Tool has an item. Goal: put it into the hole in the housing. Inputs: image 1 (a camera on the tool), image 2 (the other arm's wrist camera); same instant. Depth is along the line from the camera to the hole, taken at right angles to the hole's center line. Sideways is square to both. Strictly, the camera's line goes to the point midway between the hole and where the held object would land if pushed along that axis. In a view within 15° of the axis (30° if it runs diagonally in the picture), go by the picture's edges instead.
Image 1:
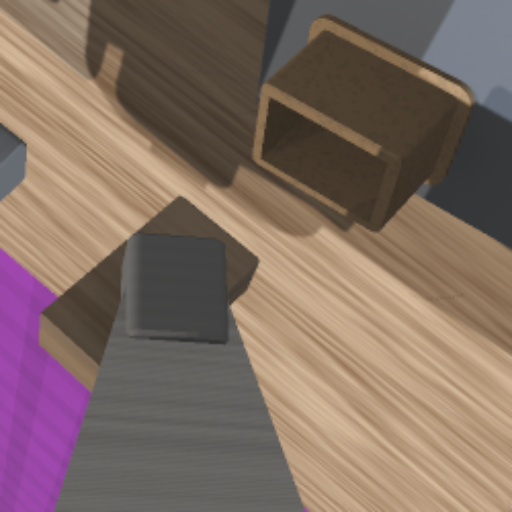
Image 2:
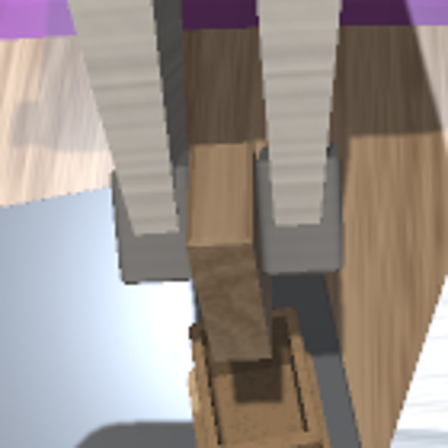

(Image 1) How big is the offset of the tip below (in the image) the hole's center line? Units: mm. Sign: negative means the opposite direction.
-2.4
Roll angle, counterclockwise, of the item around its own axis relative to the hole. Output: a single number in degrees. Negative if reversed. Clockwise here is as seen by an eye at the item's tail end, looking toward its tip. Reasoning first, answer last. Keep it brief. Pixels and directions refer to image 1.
Across its tip, its midline runs from [182, 211] to [252, 269]
Matched to the hole, that would run from [181, 215] to [253, 264]
So it's rolled about 9° clockwise
Answer: -9
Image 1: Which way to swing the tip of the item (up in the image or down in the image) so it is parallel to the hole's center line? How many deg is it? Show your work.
Tip at [217, 239]
20 mm back along its center line: [125, 322]
If it were straight, that would be at [128, 326]
The difference has a component of 5.4 px up in the image
At about 7.17 px/mm, that's 5.4 / 7.17 = 0.8 mm
Its tail end leans asin(0.8 / 20) = 2° that way, so its tip points down in the image
Answer: 2° up
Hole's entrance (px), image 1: [320, 160]
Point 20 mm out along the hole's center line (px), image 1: [242, 238]
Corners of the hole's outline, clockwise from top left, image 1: [269, 96], [388, 163], [369, 223], [260, 158]
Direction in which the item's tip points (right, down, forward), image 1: [0.68, -0.61, 0.41]
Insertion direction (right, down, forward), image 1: [0.66, -0.64, 0.40]
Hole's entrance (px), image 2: [252, 379]
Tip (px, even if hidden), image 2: [243, 314]
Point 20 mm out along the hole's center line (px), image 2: [242, 309]
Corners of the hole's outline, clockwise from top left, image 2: [199, 330], [285, 315], [308, 431], [218, 447]
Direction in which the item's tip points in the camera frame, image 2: [-0.01, 0.40, 0.91]
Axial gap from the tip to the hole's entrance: 22.7 mm
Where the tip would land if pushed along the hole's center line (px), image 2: [255, 394]
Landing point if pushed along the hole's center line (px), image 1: [306, 152]
